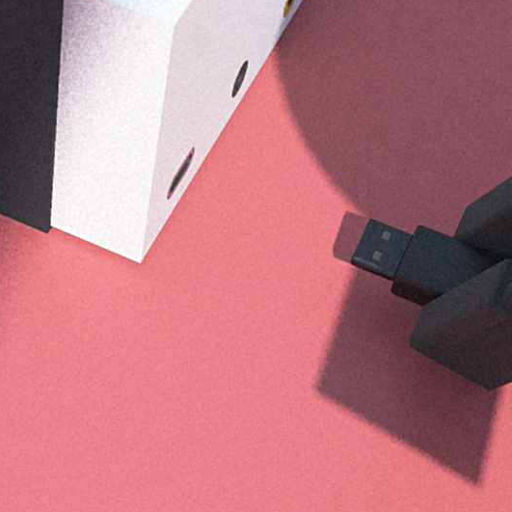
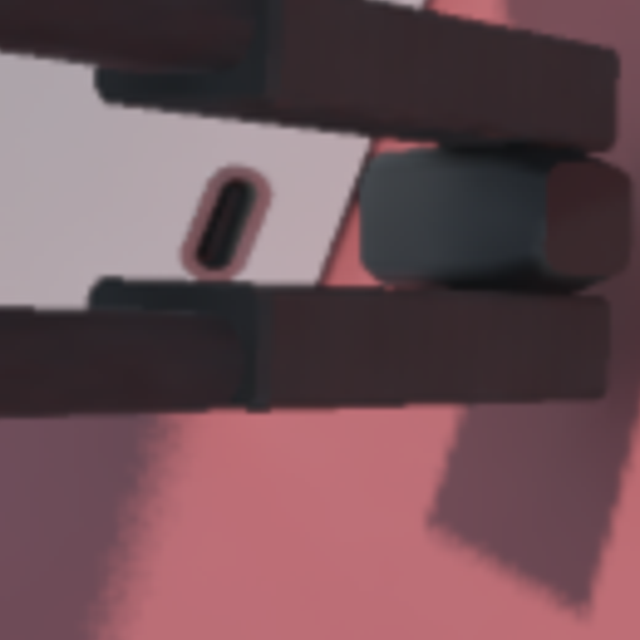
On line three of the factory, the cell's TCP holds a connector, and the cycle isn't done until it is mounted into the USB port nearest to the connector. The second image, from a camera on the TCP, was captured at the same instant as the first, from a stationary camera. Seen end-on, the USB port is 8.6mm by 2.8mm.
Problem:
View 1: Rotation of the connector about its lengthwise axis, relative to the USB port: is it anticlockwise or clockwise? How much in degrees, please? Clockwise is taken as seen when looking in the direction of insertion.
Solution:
16° anticlockwise

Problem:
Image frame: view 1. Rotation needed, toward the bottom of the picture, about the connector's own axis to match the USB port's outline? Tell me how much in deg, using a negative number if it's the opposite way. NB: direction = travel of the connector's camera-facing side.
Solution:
-16

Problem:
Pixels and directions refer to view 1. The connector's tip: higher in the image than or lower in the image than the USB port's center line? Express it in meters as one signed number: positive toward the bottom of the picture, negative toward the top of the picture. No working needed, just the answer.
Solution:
0.000

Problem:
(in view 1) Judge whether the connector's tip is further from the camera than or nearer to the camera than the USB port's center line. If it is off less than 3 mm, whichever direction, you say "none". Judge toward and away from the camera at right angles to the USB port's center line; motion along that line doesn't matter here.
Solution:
none
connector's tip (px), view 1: (359, 240)
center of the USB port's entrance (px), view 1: (180, 173)
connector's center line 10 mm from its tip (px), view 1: (422, 265)
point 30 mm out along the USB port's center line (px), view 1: (360, 244)
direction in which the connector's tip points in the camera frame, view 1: [-0.89, -0.38, 0.27]
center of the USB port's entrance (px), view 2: (226, 223)
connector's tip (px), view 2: (376, 220)
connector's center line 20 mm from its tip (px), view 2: (505, 219)
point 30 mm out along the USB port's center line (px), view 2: (386, 223)
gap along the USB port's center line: 0.030 m
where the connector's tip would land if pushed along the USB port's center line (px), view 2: (218, 220)
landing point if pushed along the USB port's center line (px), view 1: (181, 170)
